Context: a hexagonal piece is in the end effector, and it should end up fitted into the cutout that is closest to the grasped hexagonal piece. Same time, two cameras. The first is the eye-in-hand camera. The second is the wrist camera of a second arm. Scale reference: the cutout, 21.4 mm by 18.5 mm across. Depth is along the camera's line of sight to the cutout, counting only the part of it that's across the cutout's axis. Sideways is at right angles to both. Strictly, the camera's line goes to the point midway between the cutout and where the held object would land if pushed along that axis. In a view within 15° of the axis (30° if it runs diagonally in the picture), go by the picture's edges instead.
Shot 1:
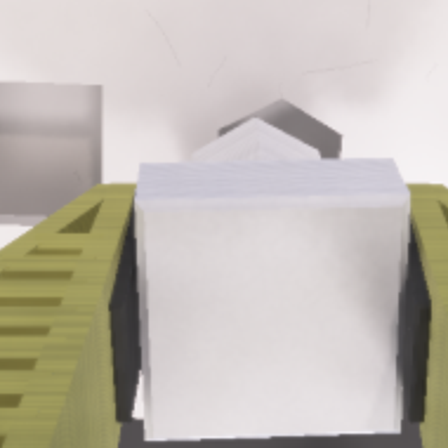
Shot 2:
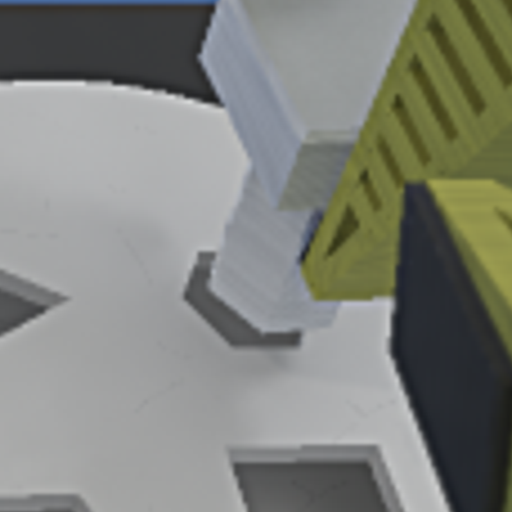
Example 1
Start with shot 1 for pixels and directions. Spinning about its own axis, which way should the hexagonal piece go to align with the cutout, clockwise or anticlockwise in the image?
It should go clockwise.
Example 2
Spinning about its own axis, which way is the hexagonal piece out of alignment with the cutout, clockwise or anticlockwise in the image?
It's out anticlockwise.
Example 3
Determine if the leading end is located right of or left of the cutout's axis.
left
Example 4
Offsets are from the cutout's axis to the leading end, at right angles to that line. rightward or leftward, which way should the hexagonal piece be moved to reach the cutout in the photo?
rightward
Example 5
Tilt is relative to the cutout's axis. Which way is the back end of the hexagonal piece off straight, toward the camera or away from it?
Toward the camera, by 3°.
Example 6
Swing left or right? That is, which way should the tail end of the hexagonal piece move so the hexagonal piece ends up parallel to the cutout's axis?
left
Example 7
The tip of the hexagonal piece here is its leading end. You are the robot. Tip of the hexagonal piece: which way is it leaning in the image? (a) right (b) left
b
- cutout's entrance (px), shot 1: (278, 165)
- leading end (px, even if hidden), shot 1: (255, 185)
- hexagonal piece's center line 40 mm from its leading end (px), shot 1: (271, 309)
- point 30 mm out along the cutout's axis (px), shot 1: (285, 255)
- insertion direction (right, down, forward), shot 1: [-0.02, -0.38, 0.93]
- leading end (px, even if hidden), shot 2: (273, 284)
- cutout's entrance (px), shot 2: (249, 298)
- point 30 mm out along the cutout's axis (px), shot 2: (319, 156)
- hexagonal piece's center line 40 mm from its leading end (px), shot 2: (357, 76)
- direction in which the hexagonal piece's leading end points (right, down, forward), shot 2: [-0.17, 0.72, 0.67]
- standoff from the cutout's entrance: 7.2 mm
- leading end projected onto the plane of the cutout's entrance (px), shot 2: (257, 317)
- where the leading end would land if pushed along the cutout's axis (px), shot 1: (255, 166)
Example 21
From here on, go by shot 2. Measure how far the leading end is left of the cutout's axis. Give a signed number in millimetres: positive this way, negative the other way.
-2.2
